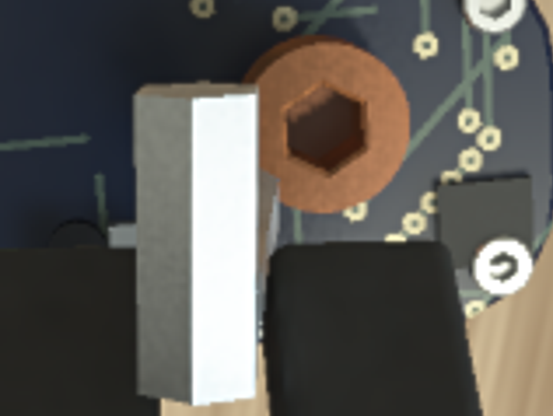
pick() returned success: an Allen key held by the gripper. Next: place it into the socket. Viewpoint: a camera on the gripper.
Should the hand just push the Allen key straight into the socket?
Not yet. Tilt the Allen key's back end 7° right, pivoting on its leading end. Roll it 5° counterclockwise, as seen from its back end. Shift the Allen key 8.9 mm right and 0.8 mm up in the image. Then guide it straight in.
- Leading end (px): [237, 201]
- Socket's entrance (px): [325, 129]
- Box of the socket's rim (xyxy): [286, 87, 364, 170]
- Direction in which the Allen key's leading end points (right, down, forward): [0.14, -0.29, 0.95]
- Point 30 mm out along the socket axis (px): [381, 193]
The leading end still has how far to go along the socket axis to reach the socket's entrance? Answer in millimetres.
Unclear when looking along the axis: roughly 20 to 34 mm. A side view would help.
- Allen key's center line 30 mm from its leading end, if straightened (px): [279, 315]
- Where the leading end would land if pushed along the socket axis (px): [213, 139]
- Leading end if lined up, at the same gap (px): [377, 189]
